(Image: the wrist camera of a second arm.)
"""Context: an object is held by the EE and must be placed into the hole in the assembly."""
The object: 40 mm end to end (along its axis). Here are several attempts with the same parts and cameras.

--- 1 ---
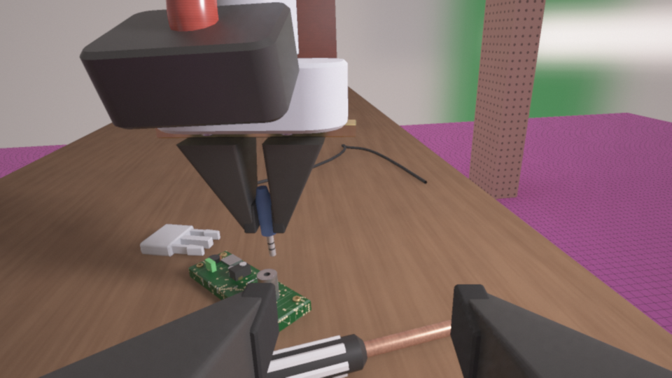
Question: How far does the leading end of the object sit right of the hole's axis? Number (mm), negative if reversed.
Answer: 4.2
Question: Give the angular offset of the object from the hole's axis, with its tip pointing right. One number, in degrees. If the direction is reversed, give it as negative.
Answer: 3
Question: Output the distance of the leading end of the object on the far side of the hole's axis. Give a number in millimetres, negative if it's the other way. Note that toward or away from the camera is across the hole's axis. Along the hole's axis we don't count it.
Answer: 0.5
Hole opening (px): (267, 274)

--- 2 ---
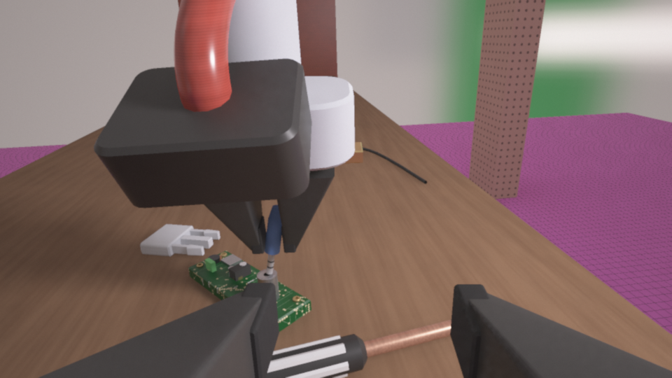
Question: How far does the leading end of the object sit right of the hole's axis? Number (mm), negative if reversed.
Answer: 1.3
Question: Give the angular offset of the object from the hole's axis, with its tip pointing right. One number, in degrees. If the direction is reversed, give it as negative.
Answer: -11
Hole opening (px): (267, 274)

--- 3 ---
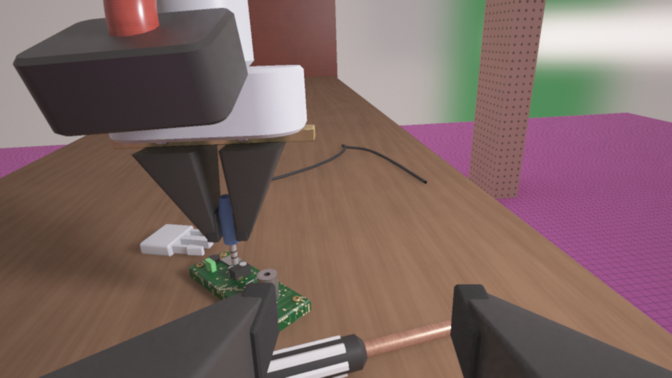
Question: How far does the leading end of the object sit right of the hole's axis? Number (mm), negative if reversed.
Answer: -15.7
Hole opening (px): (267, 274)

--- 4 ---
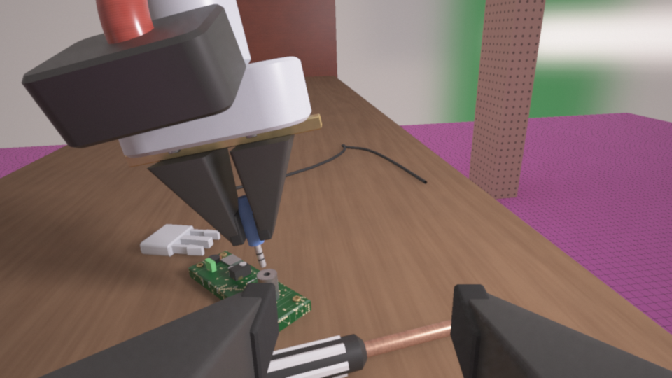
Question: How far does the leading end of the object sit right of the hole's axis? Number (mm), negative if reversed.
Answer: -1.5
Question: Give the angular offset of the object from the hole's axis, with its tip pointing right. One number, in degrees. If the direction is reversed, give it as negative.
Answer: 8
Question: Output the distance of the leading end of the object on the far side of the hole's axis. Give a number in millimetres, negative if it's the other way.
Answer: -2.6
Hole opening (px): (267, 274)

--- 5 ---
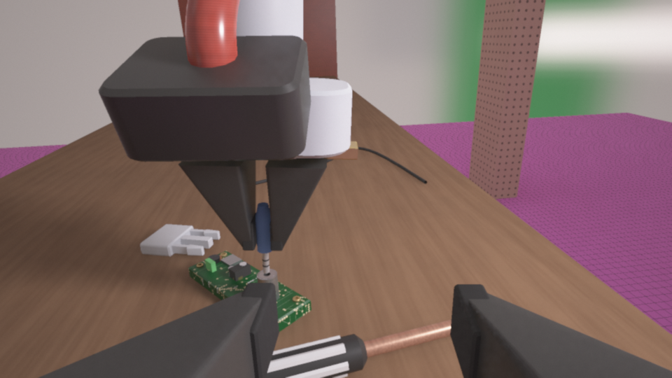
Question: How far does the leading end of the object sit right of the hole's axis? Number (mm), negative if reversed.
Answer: -0.3
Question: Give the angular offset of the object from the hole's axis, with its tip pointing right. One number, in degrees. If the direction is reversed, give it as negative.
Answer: -3
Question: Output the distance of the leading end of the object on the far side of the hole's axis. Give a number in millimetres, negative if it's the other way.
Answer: -1.5
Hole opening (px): (267, 274)

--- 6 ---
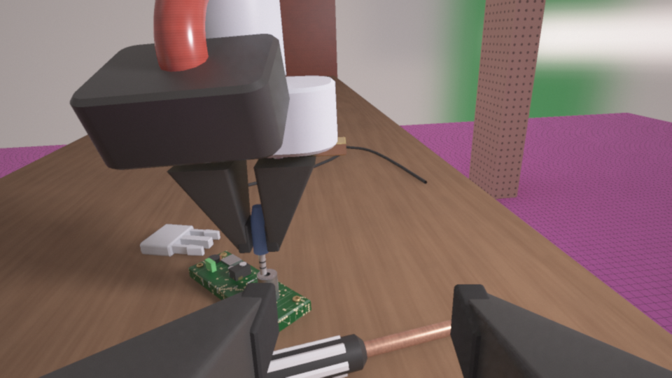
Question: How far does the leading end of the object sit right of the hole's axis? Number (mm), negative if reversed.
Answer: -1.9
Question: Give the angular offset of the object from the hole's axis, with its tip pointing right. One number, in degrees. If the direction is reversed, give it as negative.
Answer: -1
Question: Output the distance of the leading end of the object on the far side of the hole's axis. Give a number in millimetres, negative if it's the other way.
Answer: -1.7
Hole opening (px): (267, 274)

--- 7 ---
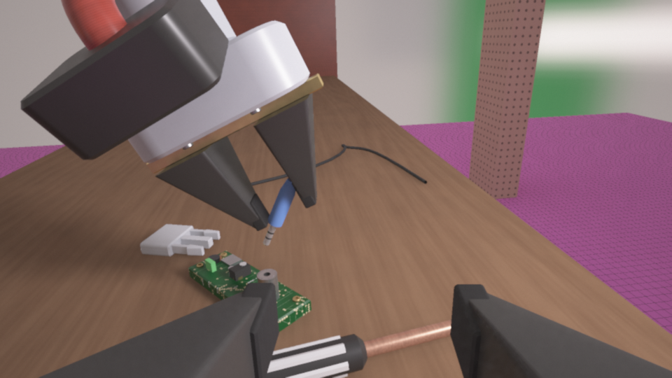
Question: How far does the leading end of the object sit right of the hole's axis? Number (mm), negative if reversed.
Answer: 1.1
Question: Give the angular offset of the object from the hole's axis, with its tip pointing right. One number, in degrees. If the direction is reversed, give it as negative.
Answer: -25
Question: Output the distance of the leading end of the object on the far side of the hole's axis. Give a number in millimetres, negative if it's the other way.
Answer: 4.0
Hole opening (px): (267, 274)

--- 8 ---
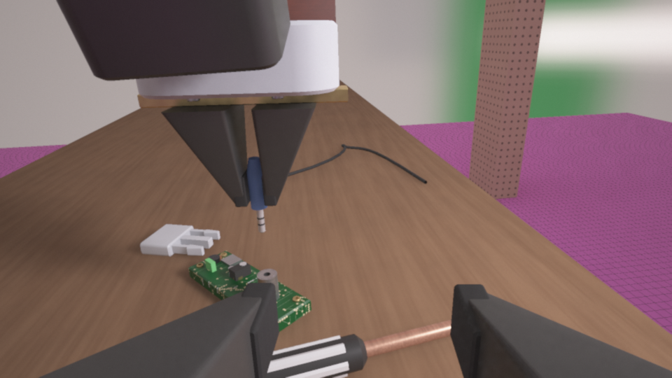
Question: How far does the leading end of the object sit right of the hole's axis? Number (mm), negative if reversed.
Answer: 0.0
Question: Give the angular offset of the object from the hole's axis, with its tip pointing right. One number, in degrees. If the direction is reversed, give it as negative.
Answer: 0
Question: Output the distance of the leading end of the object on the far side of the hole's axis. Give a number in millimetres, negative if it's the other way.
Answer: 0.0
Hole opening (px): (267, 274)
